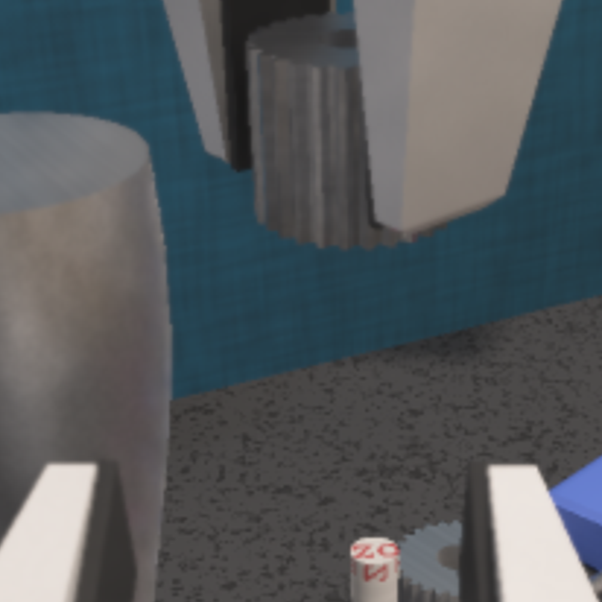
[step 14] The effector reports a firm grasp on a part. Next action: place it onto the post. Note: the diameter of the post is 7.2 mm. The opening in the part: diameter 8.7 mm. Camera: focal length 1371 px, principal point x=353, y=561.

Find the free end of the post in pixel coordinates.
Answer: x=374, y=550
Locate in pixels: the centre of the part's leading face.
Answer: x=355, y=210
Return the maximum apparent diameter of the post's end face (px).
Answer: 48
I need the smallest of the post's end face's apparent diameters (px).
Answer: 27
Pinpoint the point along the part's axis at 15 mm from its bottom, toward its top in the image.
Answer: x=354, y=92
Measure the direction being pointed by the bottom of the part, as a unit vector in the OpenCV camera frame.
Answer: [0.01, 0.81, 0.58]
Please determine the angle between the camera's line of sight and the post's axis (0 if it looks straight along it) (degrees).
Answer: 55
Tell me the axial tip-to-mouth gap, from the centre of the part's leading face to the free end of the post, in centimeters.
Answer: 5.20
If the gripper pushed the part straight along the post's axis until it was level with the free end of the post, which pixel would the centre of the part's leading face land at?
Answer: x=360, y=543
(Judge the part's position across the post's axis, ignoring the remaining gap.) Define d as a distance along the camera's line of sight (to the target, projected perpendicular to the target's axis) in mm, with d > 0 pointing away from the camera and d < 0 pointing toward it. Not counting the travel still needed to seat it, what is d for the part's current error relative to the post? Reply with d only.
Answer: 1.9
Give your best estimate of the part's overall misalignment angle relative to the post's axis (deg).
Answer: 1
